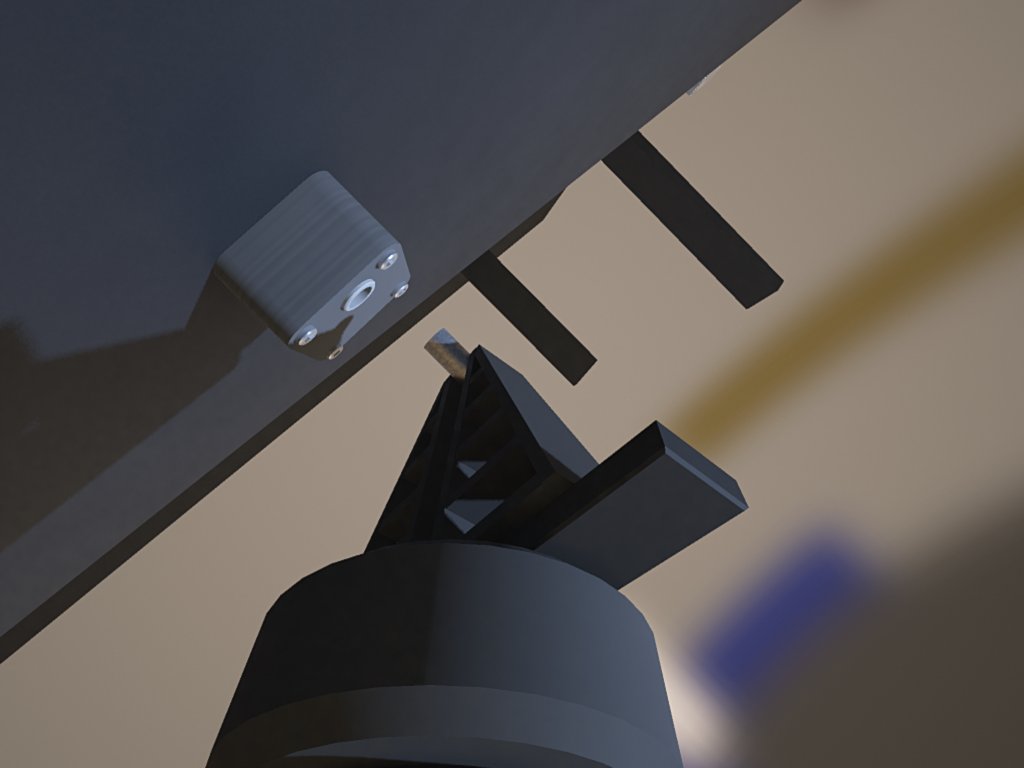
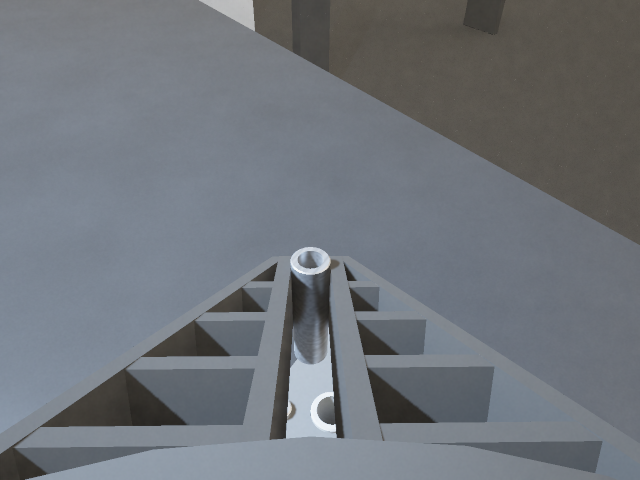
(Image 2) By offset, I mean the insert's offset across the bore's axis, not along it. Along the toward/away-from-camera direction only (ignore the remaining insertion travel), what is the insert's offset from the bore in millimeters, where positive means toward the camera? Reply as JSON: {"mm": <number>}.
{"mm": -2.8}

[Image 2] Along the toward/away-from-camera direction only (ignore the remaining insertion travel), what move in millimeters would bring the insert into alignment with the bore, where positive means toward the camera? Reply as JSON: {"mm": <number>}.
{"mm": 2.8}

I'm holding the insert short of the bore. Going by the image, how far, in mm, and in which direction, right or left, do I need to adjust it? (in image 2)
5.7 mm, right

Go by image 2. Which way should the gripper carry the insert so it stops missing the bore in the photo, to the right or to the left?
It should carry it to the right.

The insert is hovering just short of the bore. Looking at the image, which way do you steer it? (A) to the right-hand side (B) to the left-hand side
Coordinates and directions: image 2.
A
